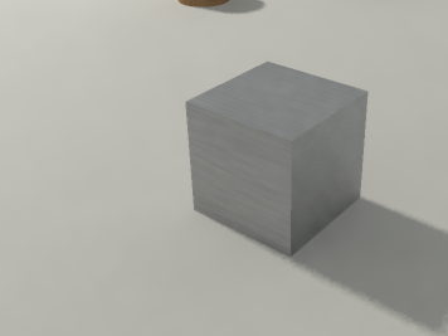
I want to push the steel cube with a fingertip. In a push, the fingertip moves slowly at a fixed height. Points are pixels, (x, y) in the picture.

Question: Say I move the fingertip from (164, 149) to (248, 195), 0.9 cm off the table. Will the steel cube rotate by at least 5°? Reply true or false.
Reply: true
